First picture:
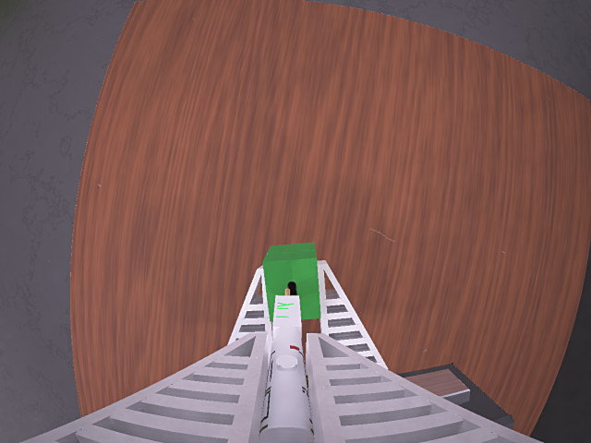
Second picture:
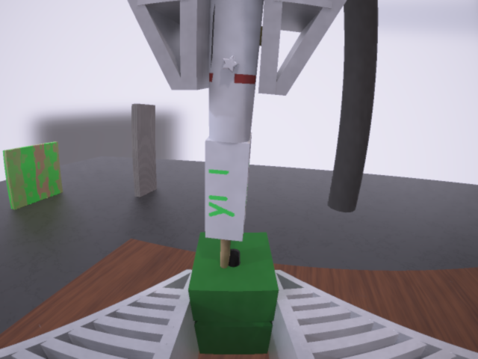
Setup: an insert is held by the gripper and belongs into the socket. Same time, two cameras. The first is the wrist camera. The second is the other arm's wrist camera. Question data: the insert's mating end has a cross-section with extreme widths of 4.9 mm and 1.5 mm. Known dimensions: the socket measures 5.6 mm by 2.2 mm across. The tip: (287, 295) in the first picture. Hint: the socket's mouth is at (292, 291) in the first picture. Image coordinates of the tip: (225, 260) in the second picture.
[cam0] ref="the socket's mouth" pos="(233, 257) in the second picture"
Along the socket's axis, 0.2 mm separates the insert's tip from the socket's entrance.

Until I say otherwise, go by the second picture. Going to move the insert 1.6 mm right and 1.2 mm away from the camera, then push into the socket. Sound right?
Not yet. Swing the insert's rear end 2.4° left and 3.4° away from the camera, pivoting on its tip. Roll it 6.0° counterclockwise, as seen from its rear end. Then make that move, and push it straight in.
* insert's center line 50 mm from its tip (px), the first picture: (286, 428)
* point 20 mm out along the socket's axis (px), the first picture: (289, 321)
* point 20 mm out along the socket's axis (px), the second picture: (233, 160)
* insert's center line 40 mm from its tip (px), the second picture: (236, 31)
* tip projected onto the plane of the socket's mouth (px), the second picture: (225, 261)
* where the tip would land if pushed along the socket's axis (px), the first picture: (287, 295)
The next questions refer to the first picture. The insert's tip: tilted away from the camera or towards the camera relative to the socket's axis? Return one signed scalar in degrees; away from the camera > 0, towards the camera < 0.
-2.8
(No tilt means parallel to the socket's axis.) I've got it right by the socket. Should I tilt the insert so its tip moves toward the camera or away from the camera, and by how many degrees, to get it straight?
Tip away from the camera, 2.8°
